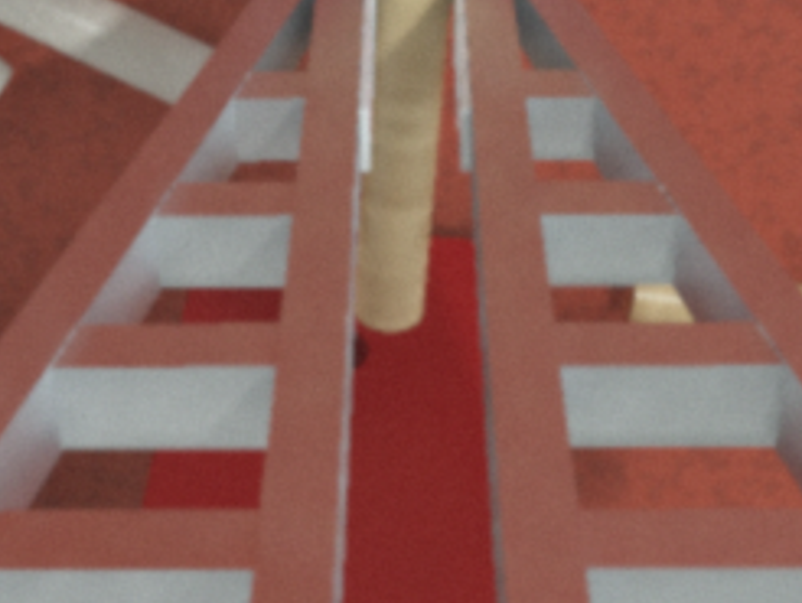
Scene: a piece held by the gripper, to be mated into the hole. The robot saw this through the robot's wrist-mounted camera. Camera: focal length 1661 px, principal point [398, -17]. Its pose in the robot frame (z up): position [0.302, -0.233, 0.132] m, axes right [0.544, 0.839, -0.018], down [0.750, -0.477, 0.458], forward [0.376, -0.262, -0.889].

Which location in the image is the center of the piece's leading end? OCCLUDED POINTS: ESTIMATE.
[387, 308]
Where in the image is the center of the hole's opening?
[333, 349]
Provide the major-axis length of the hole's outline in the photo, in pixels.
71 px
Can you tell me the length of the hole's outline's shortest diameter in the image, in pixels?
47 px
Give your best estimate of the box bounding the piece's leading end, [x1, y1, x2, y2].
[353, 287, 421, 330]
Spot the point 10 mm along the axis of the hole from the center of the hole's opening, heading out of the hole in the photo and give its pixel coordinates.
[339, 251]
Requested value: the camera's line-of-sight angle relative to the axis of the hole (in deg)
50.2°
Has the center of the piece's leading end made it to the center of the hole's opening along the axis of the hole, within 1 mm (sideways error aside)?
No
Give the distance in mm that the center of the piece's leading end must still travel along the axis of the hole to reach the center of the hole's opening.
5.4 mm
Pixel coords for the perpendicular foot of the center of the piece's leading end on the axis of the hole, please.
[337, 297]
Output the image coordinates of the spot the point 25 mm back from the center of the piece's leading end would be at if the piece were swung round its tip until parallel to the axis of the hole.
[409, 41]
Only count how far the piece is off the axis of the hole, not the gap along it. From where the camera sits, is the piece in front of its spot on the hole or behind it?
in front
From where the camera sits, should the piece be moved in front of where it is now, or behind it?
behind
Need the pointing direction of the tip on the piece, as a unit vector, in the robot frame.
[0.80, -0.60, 0.00]
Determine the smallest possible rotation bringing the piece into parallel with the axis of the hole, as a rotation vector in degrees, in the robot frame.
[0, 0, 0]
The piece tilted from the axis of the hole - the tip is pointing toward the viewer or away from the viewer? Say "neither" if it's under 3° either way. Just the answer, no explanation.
neither
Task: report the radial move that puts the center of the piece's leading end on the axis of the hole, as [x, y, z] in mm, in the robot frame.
[-2.5, -3.4, -1.1]
